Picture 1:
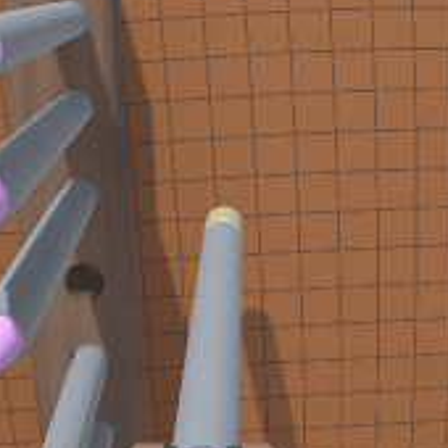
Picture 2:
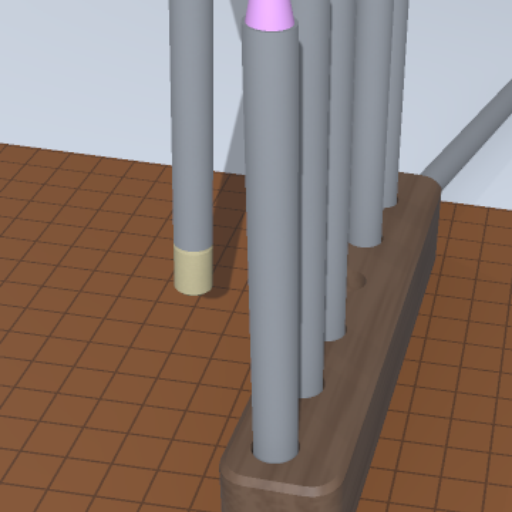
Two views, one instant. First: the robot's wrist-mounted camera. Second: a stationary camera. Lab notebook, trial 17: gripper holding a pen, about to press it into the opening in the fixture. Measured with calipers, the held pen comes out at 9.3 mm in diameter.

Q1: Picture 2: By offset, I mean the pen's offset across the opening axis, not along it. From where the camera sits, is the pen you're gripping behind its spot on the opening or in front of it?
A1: In front
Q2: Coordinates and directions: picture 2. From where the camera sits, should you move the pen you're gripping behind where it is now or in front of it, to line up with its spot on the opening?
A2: Behind
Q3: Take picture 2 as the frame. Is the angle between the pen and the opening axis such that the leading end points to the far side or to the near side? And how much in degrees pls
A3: 1.1° to the near side
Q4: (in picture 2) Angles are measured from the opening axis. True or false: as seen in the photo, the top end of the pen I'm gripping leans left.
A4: False
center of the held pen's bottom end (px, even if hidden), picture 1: [224, 223]
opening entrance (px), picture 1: [84, 282]
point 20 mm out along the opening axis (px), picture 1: [73, 309]
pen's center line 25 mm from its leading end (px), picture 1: [221, 256]
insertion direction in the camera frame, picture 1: [0.05, -0.41, 0.91]
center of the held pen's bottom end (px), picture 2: [193, 288]
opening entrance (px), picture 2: [346, 280]
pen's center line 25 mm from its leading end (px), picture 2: [192, 200]
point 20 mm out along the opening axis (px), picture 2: [348, 213]
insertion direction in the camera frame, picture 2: [-0.09, 0.80, 0.60]
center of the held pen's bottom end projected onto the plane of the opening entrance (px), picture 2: [193, 289]
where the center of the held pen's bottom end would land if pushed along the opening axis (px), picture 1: [224, 223]
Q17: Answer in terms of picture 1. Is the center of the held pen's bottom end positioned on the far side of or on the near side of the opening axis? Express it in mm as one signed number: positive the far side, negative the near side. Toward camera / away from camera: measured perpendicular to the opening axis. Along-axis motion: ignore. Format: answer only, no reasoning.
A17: -22
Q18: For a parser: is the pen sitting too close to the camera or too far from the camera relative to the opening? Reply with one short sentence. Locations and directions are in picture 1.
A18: It is too close to the camera.
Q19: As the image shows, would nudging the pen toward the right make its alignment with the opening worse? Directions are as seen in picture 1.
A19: Yes
